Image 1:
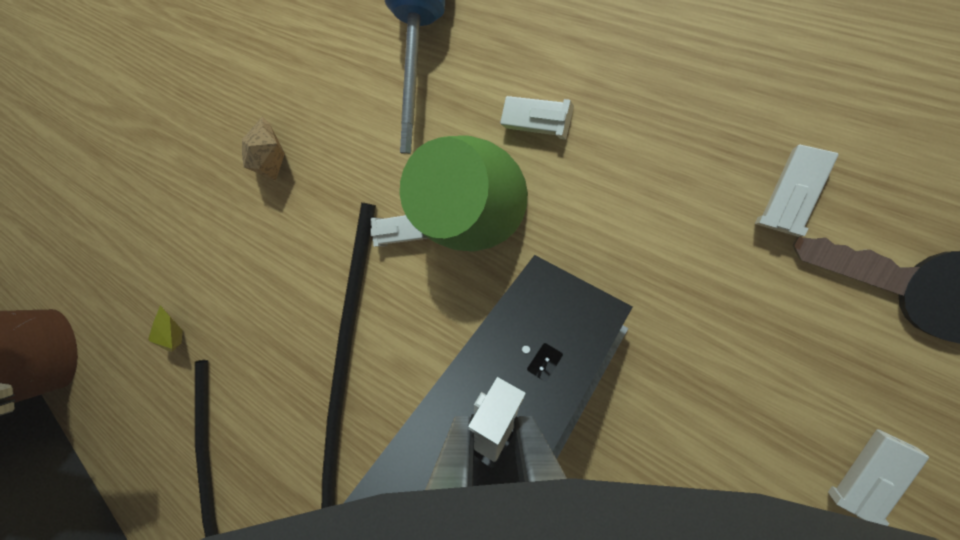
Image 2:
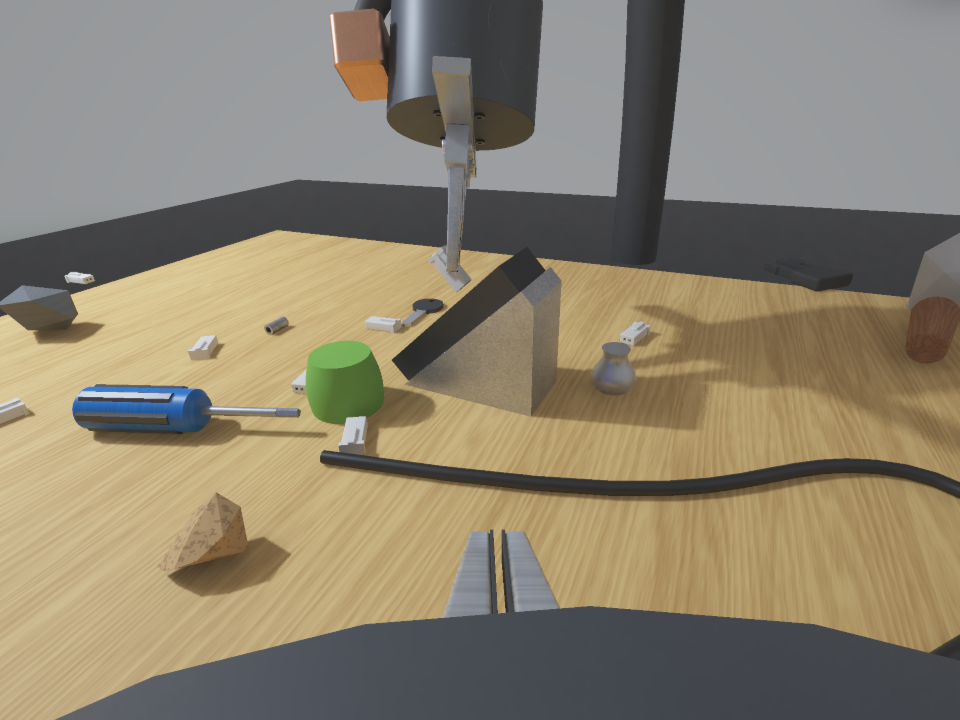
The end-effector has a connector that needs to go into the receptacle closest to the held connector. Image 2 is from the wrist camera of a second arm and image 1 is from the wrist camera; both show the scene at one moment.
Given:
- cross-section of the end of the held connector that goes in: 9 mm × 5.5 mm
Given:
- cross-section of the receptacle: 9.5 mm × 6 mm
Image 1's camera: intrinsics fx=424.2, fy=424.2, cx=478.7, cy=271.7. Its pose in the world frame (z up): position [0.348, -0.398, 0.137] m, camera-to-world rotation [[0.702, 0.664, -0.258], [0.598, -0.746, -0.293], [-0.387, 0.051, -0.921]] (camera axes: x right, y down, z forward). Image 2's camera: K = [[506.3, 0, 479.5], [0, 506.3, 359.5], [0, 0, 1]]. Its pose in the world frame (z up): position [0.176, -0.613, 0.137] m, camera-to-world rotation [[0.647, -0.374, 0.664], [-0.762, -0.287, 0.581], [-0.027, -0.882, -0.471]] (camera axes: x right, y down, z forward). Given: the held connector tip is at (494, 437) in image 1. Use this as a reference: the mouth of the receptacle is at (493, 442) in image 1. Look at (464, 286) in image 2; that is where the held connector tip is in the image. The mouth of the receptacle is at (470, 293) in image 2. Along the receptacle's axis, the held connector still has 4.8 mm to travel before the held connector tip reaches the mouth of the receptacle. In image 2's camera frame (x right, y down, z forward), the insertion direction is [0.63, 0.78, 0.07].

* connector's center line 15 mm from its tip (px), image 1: (496, 418)
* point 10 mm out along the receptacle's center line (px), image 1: (494, 432)
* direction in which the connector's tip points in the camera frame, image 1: [0.00, 0.56, 0.83]
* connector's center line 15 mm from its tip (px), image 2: (445, 262)
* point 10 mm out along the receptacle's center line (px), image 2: (457, 277)
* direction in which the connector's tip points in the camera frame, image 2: [0.63, 0.78, 0.07]
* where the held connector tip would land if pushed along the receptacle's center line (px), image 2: (470, 293)
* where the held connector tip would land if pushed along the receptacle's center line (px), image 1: (493, 442)
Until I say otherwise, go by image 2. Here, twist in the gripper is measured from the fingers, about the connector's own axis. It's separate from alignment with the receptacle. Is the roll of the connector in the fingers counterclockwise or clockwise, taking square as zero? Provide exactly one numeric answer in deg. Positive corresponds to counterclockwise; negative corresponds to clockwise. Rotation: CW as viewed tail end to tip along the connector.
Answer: -31
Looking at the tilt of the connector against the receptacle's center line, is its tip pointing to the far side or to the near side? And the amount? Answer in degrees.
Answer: 0°
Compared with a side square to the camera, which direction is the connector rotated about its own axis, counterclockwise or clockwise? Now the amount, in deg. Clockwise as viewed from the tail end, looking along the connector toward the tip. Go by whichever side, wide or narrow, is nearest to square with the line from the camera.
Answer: 30° clockwise
